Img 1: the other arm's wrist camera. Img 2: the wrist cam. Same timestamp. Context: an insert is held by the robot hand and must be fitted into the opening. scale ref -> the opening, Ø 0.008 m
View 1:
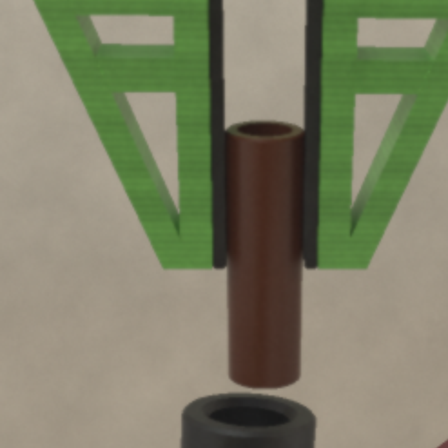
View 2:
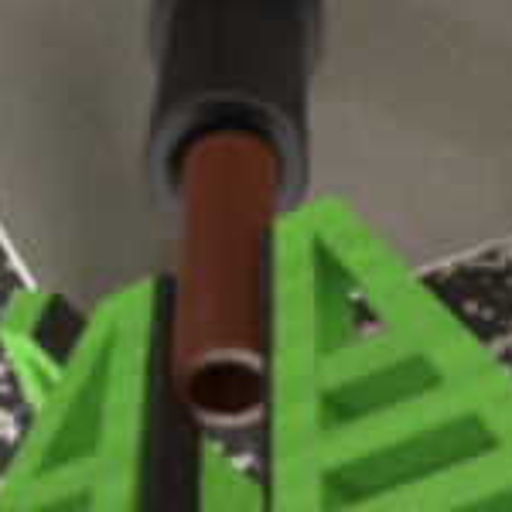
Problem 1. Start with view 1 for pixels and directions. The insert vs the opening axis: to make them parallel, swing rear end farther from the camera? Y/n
yes

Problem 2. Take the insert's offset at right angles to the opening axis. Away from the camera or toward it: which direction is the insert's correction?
Toward the camera.

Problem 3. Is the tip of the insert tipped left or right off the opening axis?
right

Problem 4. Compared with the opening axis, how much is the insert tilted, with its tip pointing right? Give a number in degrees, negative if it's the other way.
3
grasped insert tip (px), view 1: (264, 374)
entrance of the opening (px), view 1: (249, 411)
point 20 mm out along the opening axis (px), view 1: (260, 207)
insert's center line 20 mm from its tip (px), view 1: (264, 174)
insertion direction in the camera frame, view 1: [-0.07, 0.94, 0.33]
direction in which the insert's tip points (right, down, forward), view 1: [-0.02, 0.88, 0.47]
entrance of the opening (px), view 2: (225, 171)
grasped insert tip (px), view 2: (229, 170)
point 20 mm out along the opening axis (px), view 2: (215, 303)
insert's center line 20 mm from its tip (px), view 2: (227, 345)
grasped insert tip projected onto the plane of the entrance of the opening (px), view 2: (231, 150)
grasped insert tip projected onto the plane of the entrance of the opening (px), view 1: (262, 408)
